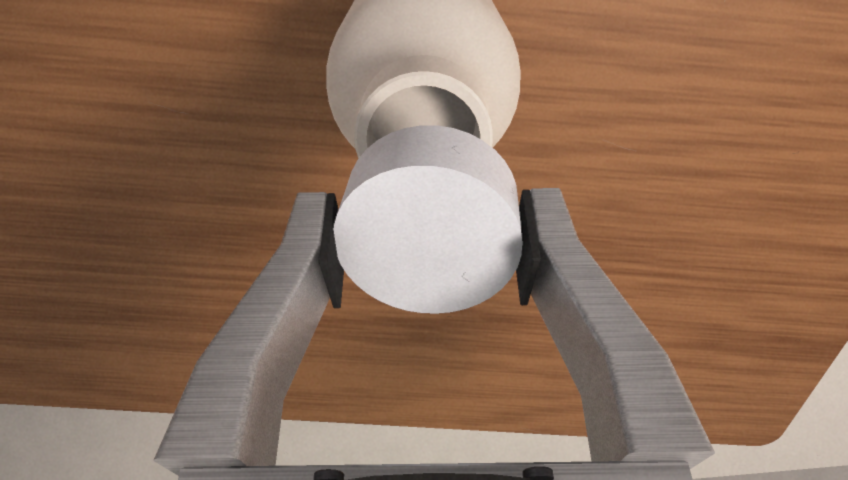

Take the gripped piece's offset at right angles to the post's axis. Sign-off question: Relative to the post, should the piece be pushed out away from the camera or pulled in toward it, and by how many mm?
In toward the camera, 6.1 mm
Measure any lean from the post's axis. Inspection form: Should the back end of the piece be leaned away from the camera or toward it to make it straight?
The back end should be leaned 5° toward the camera.
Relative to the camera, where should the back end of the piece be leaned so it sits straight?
Toward the camera
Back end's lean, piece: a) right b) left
b
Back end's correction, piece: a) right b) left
a
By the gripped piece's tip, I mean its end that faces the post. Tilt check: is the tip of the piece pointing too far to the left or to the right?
right
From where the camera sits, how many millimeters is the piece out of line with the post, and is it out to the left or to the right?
2.2 mm, to the right
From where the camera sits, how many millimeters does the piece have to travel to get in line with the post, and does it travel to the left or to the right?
2.2 mm, to the left
